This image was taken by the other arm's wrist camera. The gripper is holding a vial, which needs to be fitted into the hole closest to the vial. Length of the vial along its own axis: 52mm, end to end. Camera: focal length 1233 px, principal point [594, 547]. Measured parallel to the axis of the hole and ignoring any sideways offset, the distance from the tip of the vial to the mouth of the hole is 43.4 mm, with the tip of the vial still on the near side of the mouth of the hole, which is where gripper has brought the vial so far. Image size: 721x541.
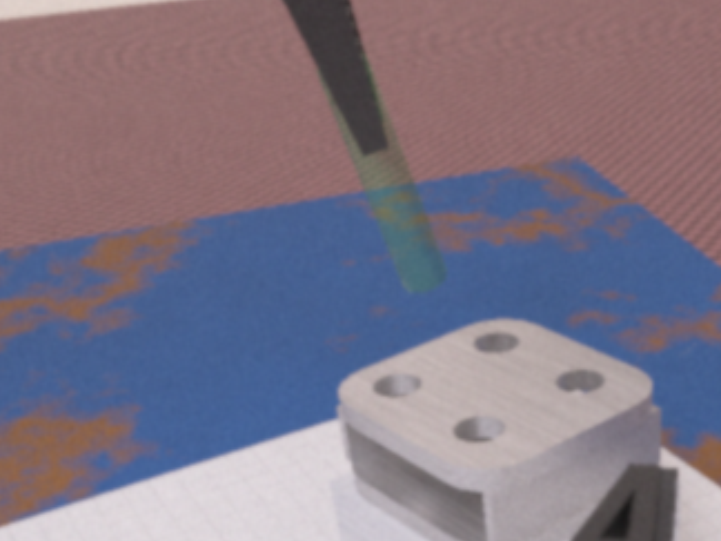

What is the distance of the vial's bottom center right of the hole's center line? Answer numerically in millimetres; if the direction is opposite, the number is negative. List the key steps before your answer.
Bottom at [426, 280], hole at [479, 428]
Gap along the axis ≈ 43.4 mm
Pushed straight in, it lands at [446, 444]
Its miss has a component of 34.5 px left
Scale that way ≈ 3.99 px/mm
Offset = 34.5 / 3.99 = 8.6 mm
=> -8.6

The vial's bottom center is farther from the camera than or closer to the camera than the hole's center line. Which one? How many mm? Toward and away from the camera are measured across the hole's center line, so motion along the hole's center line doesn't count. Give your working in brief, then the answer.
Bottom at [426, 280], hole at [479, 428]
Gap along the axis ≈ 43.4 mm
Pushed straight in, it lands at [446, 444]
Its miss has a component of 12.1 px closer to the camera
Scale that way ≈ 1.97 px/mm
Offset = 12.1 / 1.97 = 6.1 mm
=> Closer, 6.1 mm

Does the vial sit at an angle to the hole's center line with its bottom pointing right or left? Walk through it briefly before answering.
Bottom at [426, 280]
30 mm back along its center line: [379, 161]
If it were straight, that would be at [410, 149]
The difference has a component of 31.2 px left
At about 4.7 px/mm, that's 31.2 / 4.7 = 6.6 mm
Its back end leans asin(6.6 / 30) = 13° that way, so its bottom points right
=> Right

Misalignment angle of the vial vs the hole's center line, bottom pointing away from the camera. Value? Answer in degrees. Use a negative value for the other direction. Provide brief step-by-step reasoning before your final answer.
If it were straight, the vial would be seen about 68° from end-on
It's seen about 62° from end-on
Its back end leans 68 - 62 = 6° closer to the camera, so its bottom points farther from the camera
=> 6

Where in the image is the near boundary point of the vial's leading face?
[427, 291]

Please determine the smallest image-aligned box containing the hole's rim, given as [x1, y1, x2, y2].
[452, 416, 505, 442]

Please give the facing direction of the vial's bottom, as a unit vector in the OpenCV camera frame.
[0.24, 0.70, 0.67]

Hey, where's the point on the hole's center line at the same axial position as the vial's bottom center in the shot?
[462, 267]

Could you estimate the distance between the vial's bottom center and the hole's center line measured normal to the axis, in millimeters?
10.6 mm

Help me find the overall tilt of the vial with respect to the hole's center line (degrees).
14°
